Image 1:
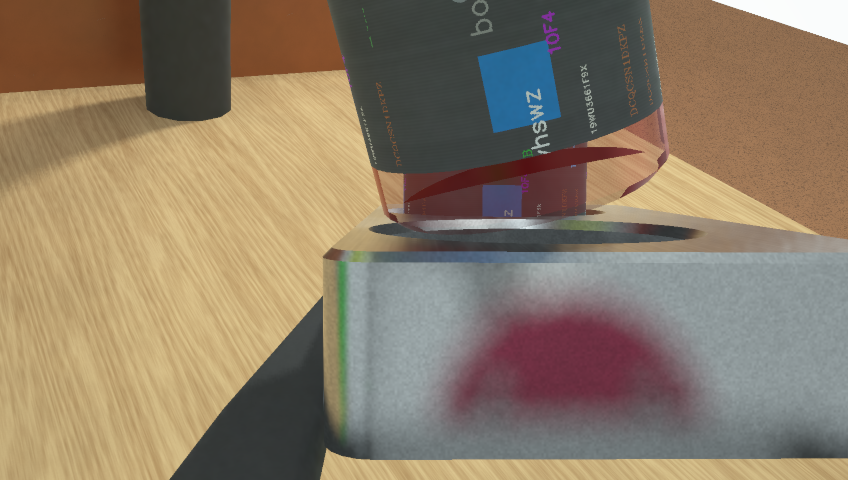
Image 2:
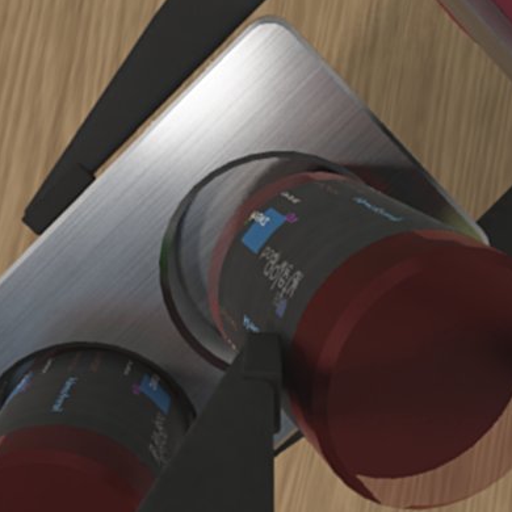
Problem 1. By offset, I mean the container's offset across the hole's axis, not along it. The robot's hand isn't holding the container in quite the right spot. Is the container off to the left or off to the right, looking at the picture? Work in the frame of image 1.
It's off to the left.
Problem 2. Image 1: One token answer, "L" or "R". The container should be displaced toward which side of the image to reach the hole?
R
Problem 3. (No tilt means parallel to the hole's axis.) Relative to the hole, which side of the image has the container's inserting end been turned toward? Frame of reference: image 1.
Right
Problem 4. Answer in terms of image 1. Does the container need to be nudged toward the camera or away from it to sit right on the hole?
Away from it
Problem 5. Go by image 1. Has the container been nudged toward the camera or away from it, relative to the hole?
Toward it
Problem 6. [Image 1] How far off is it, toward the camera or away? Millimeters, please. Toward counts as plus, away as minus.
+6.0 mm
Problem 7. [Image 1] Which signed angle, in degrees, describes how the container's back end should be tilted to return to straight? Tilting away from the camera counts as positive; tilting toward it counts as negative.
+15°
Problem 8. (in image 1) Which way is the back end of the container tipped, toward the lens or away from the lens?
Toward the lens
